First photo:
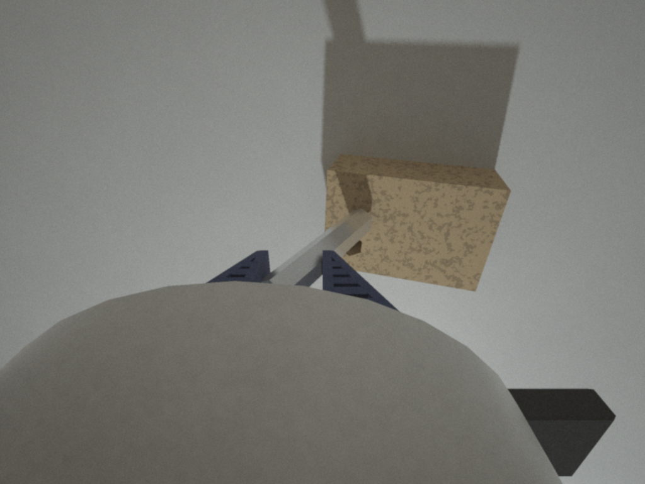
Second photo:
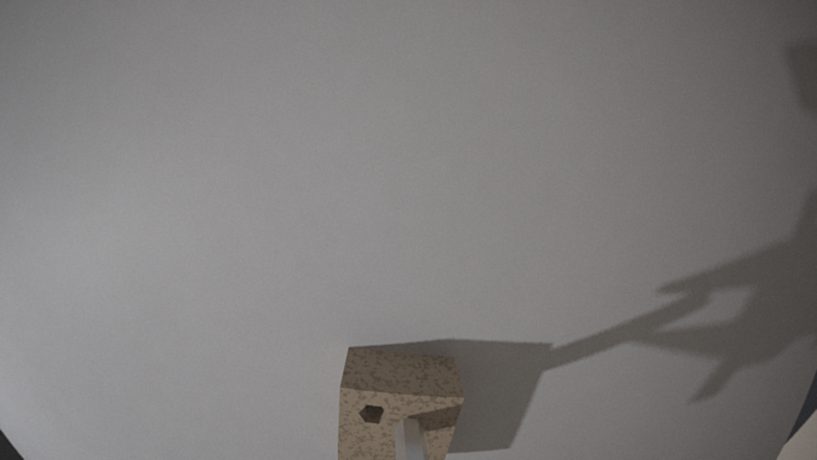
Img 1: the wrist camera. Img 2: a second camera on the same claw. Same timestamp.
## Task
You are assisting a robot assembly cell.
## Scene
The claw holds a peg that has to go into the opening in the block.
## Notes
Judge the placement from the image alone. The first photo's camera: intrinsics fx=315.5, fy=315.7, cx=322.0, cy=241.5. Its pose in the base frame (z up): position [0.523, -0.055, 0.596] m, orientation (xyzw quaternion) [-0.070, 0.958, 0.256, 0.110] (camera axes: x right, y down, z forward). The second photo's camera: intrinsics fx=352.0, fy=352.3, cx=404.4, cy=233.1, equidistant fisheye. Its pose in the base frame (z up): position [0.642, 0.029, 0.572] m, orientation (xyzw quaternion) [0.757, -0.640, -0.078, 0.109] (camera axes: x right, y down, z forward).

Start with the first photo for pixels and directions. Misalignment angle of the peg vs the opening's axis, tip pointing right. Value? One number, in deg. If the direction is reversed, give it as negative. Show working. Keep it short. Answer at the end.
Tip at (361, 220)
50 mm back along its center line: (293, 277)
If it were straight, that would be at (337, 288)
The difference has a component of 46.1 px left
At about 3.15 px/mm, that's 46.1 / 3.15 = 14.6 mm
Its tail end leans asin(14.6 / 50) = 17° that way, so its tip points right
So: 17
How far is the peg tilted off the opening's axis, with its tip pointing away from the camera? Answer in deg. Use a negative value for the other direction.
-5
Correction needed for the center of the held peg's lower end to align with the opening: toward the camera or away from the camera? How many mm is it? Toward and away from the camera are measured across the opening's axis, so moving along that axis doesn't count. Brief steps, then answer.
The first photo: tip at (361, 220), opening at (350, 245)
The second photo: tip at (409, 428), opening at (373, 414)
Let g be the gap along the axis, d the offset away from the first photo's camera, and s the offset to the right in the first photo
s ≈ 0.8 mm
In the first photo it looks -12.0 mm out along the axis: 0.51 g + 0.86 d = -12.0
In the second photo it looks 5.1 mm out along the axis: 0.71 g - 0.16 d + 0.69 s = 5.1
Solving: g = 2.9 mm, d = -15.7 mm
So: 15.7 mm away
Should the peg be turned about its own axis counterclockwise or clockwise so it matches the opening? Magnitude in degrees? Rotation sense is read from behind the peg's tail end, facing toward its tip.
2° clockwise
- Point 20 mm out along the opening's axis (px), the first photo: (342, 268)
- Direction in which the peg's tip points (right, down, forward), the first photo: [0.53, -0.42, 0.74]
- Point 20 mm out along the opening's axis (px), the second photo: (370, 451)
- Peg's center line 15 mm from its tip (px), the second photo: (411, 447)
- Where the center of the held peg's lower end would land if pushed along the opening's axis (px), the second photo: (408, 424)
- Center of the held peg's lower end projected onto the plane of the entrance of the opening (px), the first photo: (362, 217)
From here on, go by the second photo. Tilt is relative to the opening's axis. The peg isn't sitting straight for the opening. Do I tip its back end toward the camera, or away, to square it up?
Away
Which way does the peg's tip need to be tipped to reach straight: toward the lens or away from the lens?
Toward the lens, by 18°.
